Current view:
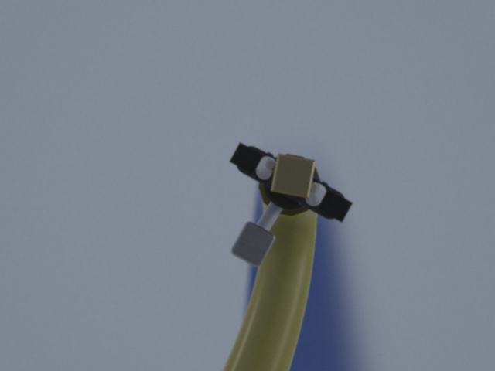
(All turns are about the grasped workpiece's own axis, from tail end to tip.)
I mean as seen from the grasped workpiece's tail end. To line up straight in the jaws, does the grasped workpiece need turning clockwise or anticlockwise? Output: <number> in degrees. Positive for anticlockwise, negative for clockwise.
18
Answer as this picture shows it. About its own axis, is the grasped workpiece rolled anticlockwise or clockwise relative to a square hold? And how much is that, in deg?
Anticlockwise, 18 degrees
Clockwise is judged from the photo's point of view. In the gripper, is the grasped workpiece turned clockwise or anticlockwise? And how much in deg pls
Anticlockwise, 18 degrees
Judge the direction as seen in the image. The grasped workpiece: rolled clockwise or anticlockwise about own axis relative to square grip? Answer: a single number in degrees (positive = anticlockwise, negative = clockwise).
18
